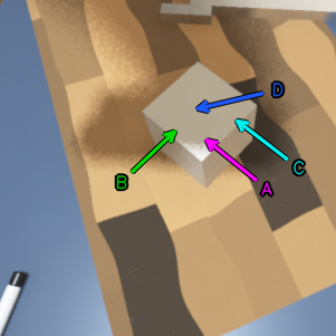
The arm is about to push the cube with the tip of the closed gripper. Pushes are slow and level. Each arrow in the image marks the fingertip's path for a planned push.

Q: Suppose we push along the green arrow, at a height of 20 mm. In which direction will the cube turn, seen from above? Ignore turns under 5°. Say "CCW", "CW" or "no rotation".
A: CW
